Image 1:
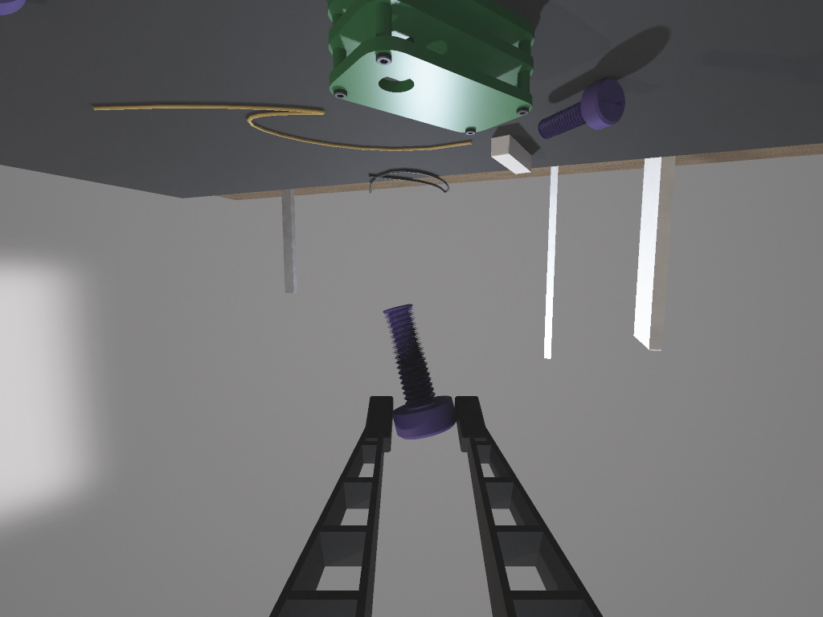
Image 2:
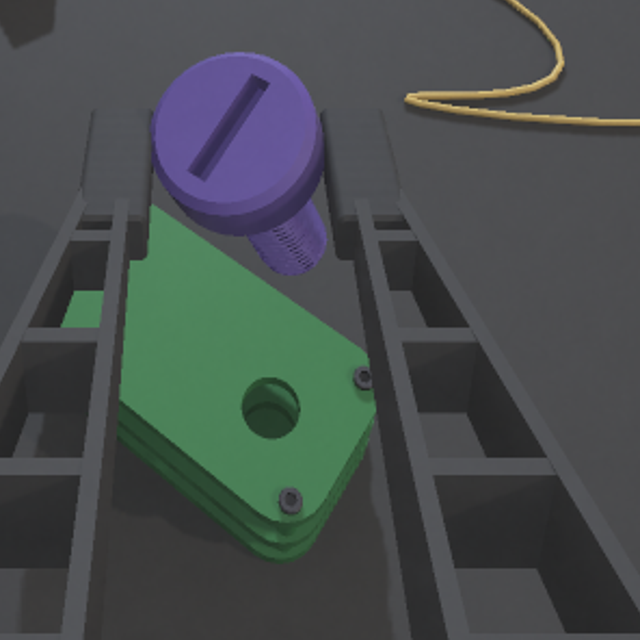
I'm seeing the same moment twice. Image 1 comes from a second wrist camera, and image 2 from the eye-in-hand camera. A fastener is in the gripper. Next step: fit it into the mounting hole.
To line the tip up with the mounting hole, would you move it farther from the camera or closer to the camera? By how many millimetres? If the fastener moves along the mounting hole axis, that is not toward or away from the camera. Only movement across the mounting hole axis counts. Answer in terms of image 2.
Farther, 3.2 mm

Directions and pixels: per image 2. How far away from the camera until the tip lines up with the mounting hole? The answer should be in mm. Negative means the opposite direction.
3.2

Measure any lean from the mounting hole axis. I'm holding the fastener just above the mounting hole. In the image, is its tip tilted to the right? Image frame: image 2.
Yes

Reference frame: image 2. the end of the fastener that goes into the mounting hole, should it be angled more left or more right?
left

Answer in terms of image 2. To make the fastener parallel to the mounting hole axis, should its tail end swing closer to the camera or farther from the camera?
Farther

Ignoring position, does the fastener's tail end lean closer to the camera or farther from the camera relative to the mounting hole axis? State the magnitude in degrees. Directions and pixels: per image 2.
Closer, 12 deg

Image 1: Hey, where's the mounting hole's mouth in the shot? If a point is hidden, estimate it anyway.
[396, 84]

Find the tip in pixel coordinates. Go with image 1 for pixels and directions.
[397, 307]

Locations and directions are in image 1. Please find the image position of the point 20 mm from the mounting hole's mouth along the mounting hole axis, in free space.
[396, 142]

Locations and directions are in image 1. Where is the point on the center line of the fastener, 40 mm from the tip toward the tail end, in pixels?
[423, 412]

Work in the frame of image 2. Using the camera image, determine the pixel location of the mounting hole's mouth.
[270, 407]

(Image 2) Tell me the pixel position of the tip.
[291, 240]

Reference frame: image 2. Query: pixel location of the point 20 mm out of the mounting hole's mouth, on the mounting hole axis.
[274, 370]

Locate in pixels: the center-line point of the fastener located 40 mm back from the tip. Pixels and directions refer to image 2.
[239, 145]

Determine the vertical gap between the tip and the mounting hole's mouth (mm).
80.5 mm

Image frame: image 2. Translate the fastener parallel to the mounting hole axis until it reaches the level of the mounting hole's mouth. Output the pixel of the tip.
[270, 422]

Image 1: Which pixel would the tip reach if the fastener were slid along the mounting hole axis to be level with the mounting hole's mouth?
[396, 80]
